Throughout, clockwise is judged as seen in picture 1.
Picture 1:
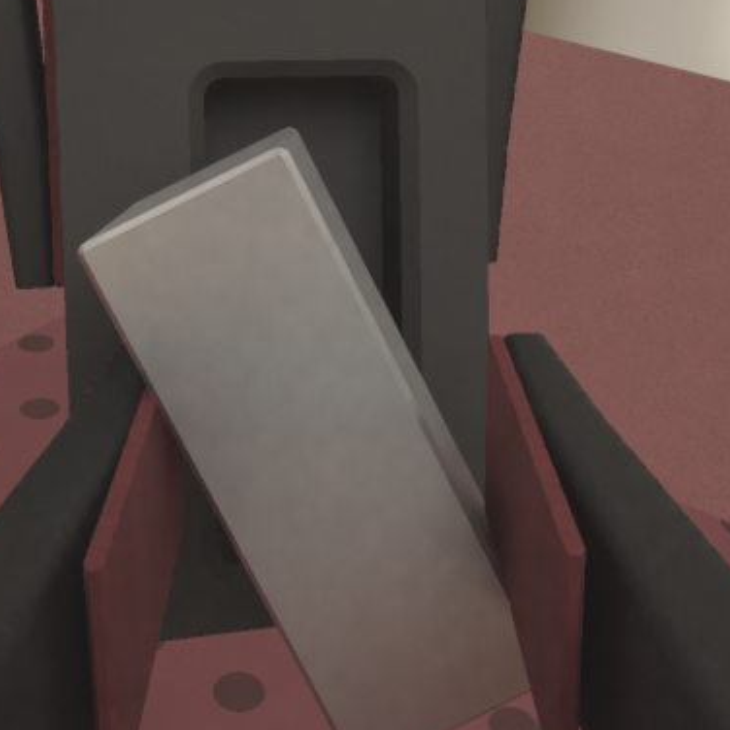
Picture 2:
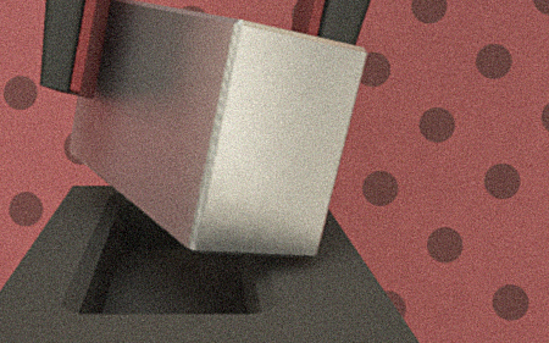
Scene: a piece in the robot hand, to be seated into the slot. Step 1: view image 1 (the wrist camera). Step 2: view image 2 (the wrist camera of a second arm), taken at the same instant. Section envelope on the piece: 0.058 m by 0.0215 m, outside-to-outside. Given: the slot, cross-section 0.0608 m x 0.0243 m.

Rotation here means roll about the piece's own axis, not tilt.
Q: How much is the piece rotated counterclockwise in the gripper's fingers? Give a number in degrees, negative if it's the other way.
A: 25.6
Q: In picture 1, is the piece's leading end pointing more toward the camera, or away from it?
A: away
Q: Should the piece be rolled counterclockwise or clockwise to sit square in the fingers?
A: clockwise
